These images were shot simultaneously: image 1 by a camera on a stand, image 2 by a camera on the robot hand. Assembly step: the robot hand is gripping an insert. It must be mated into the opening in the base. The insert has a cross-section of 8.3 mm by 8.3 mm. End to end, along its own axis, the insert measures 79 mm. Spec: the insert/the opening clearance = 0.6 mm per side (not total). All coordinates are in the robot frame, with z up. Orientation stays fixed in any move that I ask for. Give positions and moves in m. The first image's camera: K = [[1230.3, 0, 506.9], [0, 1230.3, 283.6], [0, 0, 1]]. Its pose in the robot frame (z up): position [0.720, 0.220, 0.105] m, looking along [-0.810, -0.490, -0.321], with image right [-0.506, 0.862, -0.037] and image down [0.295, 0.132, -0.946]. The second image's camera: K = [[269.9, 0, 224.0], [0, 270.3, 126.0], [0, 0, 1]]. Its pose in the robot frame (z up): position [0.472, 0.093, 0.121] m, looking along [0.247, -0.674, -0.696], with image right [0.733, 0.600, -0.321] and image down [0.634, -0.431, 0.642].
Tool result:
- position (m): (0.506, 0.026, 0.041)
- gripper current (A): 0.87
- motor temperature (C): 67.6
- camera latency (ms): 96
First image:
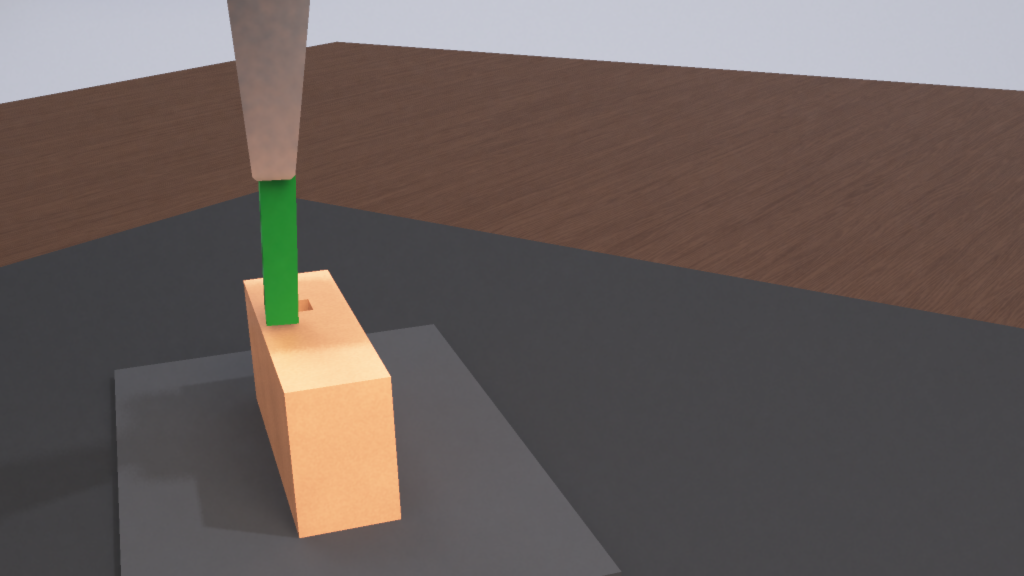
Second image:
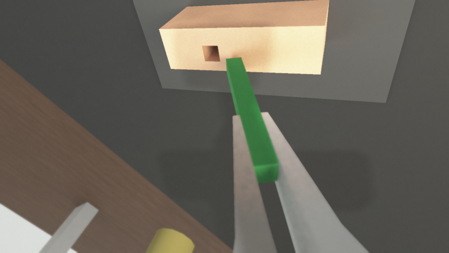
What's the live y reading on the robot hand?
0.026
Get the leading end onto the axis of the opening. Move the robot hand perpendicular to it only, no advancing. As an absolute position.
(0.493, 0.019, 0.041)
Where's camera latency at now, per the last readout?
96 ms
